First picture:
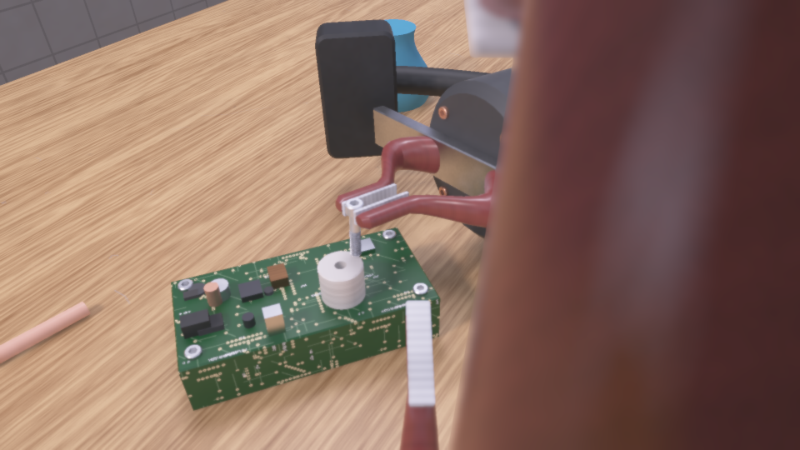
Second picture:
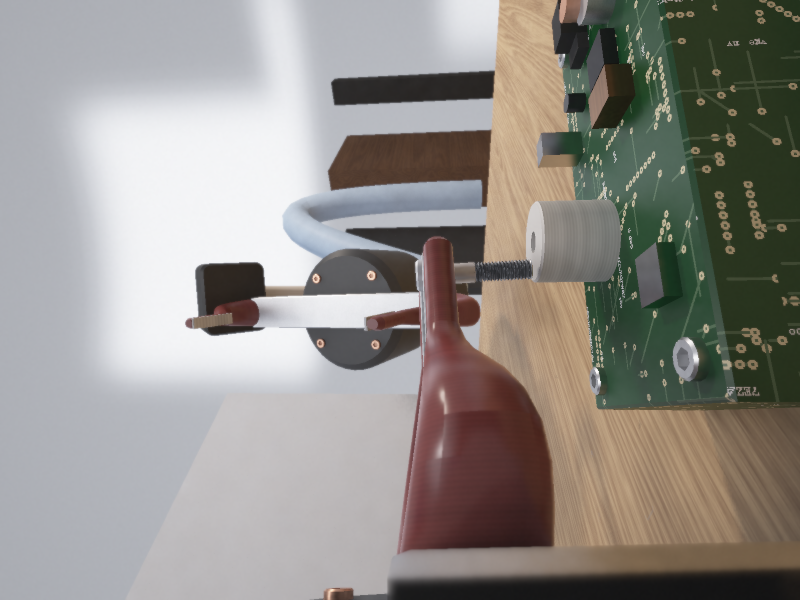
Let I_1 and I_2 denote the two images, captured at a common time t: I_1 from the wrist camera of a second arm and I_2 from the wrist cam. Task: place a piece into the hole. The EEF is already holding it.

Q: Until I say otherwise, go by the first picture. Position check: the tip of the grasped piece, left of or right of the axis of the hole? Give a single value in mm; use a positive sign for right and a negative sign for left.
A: +5.8
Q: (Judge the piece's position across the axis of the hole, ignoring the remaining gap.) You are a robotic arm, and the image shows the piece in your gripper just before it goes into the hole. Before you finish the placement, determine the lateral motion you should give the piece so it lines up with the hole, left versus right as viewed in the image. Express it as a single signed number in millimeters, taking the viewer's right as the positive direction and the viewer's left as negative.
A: -5.8 mm
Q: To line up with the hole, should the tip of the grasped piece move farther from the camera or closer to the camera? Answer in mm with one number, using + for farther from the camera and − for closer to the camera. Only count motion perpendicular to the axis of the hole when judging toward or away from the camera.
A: -3.9
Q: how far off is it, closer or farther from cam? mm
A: farther, 3.9 mm
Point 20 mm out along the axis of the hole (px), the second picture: (433, 244)
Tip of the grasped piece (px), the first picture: (355, 253)
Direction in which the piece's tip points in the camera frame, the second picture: [1.00, -0.06, -0.07]
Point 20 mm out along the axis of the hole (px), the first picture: (335, 219)
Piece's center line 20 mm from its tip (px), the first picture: (354, 207)
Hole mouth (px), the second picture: (533, 242)
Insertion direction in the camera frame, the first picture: [0.02, 0.79, 0.61]
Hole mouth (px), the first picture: (340, 265)
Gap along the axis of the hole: 1.3 mm
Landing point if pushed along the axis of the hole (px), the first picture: (356, 256)
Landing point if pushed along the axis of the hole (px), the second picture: (538, 269)
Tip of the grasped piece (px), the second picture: (531, 269)
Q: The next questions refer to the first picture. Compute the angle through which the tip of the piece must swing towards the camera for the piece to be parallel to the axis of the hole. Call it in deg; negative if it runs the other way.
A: 0
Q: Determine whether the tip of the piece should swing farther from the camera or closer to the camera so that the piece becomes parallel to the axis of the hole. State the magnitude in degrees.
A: 0°
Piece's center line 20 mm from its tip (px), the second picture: (426, 275)
